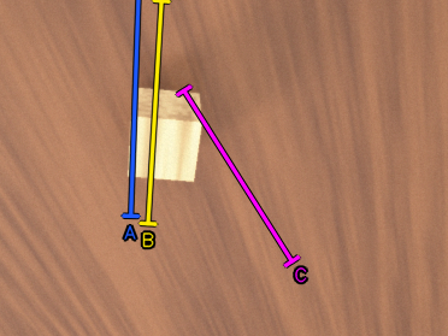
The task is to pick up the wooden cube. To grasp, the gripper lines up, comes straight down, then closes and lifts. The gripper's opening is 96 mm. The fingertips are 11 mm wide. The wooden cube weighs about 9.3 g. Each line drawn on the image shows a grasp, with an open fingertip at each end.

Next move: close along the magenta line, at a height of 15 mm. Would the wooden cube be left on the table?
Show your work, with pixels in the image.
Open fingertips: [184, 90] and [291, 261]
Way in: clear.
The fingers overlap it by 10 mm from their tips.
They only catch its edge, so the first finger pushes it aside.
Answer: Yes
